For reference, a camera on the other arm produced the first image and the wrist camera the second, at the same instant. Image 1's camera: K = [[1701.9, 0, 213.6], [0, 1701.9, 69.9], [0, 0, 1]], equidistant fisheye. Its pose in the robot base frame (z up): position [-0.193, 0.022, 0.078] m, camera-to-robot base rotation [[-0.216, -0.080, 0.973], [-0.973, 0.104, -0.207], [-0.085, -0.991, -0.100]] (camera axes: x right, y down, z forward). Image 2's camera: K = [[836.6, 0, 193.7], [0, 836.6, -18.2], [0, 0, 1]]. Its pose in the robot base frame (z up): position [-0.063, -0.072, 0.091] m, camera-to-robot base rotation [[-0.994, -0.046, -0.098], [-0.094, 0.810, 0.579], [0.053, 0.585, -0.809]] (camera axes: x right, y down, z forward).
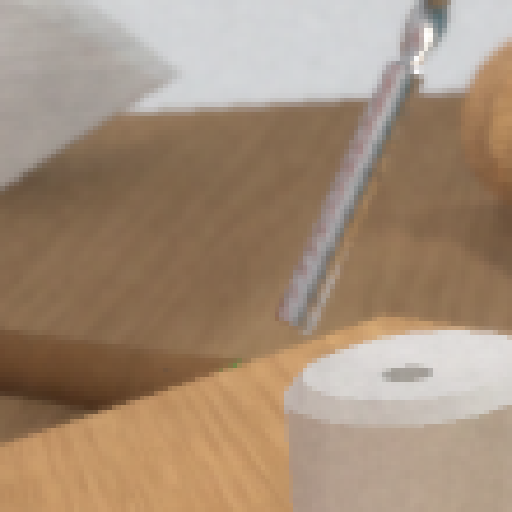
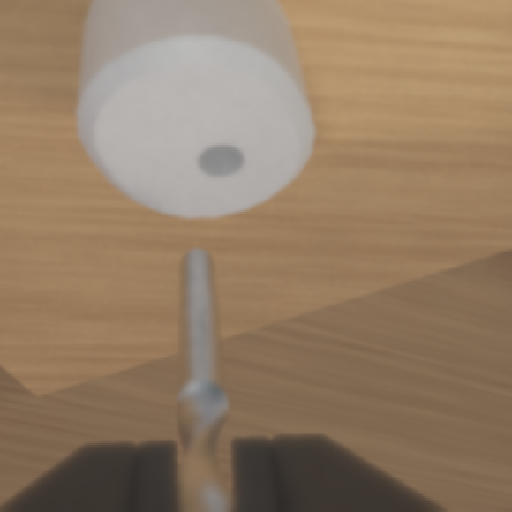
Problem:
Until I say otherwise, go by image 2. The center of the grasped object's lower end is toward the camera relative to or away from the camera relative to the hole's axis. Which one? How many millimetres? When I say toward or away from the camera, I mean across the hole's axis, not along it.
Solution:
Away, 8.1 mm

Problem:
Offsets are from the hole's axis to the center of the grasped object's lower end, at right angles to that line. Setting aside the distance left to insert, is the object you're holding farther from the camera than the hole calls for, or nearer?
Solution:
Farther

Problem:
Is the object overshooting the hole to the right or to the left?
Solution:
left

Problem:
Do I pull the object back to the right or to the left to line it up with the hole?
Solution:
right

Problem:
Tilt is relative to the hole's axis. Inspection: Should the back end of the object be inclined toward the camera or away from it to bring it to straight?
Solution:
The back end should be inclined 32° away from the camera.

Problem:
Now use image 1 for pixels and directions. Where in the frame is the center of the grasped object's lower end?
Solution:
[291, 327]

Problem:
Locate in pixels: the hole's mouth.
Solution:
[406, 373]

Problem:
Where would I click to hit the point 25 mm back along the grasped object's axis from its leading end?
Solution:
[423, 30]

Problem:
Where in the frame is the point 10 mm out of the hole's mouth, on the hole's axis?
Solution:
[398, 247]

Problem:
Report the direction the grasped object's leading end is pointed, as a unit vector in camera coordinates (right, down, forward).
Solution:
[-0.41, 0.90, -0.10]

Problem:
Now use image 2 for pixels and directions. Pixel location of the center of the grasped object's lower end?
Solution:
[197, 265]

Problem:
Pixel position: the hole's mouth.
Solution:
[220, 160]

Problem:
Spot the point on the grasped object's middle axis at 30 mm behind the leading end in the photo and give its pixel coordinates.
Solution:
[206, 496]

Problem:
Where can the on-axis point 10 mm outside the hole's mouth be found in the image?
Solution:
[231, 257]

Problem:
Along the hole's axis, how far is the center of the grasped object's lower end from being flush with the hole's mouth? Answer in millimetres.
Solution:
4.6 mm

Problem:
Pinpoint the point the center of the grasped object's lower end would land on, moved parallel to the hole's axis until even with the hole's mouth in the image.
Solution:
[194, 222]

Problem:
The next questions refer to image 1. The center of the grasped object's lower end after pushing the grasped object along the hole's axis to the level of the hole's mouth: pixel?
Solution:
[295, 385]

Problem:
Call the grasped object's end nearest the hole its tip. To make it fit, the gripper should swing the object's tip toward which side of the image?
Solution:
Right

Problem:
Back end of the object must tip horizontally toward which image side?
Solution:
Left
